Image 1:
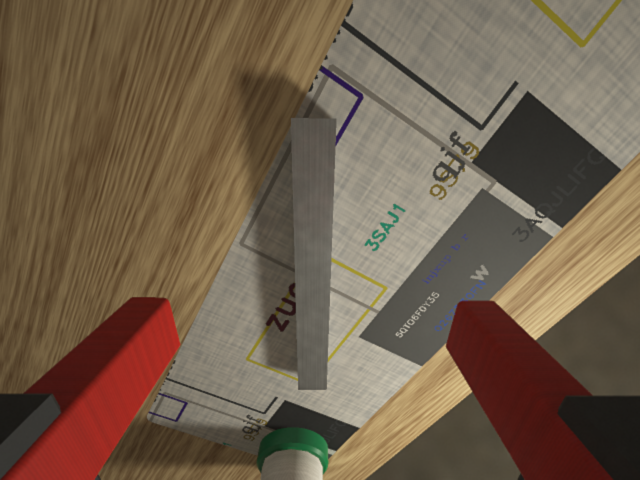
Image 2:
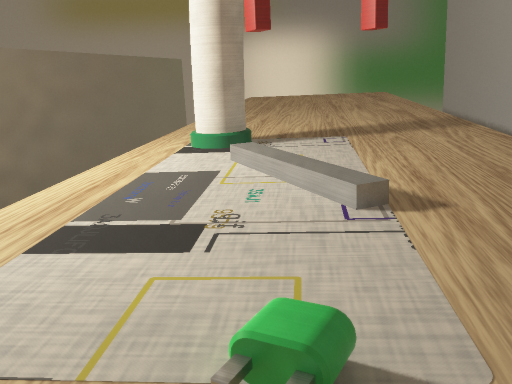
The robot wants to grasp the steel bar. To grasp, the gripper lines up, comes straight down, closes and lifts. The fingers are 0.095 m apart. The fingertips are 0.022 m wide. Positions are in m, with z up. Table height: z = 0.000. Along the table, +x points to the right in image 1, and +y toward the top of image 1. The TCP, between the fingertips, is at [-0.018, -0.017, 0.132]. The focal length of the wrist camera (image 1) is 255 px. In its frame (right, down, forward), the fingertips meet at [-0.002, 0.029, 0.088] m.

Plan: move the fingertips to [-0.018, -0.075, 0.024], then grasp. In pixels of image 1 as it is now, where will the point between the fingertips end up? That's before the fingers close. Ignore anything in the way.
[315, 287]

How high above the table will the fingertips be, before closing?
0.024 m

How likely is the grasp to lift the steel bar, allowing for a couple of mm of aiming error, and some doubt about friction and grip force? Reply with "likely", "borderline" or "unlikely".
unlikely

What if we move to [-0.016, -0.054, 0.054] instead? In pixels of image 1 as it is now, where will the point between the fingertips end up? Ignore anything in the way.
[318, 287]

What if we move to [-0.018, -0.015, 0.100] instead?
[315, 270]

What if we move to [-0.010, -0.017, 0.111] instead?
[333, 288]

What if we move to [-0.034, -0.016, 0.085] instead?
[283, 257]

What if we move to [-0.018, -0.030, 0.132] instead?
[314, 352]

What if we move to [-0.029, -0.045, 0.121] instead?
[289, 356]

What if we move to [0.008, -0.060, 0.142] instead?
[384, 429]

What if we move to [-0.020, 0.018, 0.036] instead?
[312, 176]
